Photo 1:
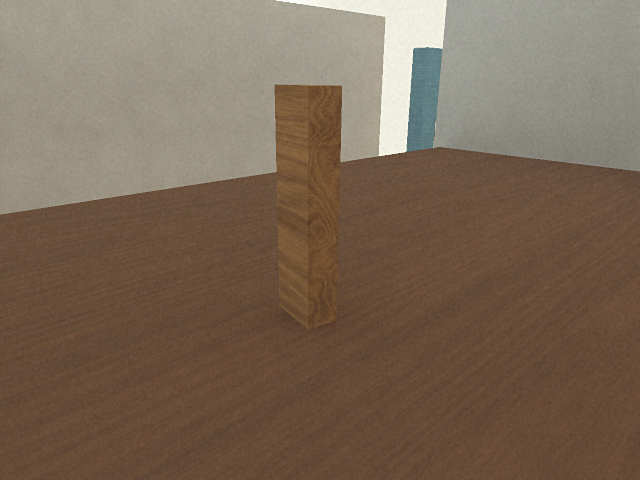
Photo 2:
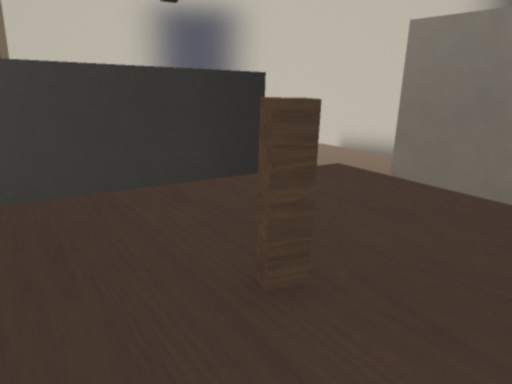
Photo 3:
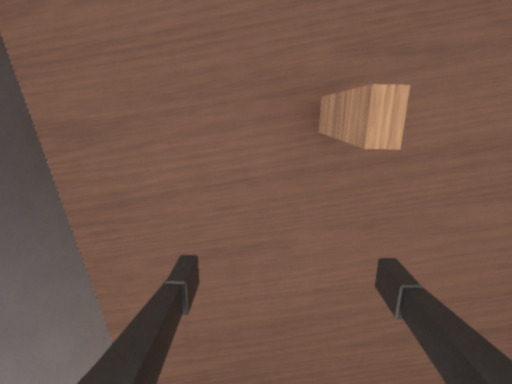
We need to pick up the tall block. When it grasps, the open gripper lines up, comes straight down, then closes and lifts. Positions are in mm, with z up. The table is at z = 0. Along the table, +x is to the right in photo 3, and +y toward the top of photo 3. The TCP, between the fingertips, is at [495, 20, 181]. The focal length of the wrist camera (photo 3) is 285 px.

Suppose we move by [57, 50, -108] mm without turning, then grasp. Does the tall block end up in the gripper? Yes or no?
Yes

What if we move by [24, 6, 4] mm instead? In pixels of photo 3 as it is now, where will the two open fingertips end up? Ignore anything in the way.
[269, 259] and [457, 261]

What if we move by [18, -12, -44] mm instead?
[254, 245] and [376, 247]

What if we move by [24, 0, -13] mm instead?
[268, 252] and [426, 254]

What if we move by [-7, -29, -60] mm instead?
[211, 259] and [317, 261]

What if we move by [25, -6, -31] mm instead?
[268, 245] and [402, 246]

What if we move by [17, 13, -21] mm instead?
[249, 213] and [400, 215]

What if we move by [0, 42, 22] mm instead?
[169, 161] and [435, 164]

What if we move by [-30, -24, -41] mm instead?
[160, 267] and [279, 269]
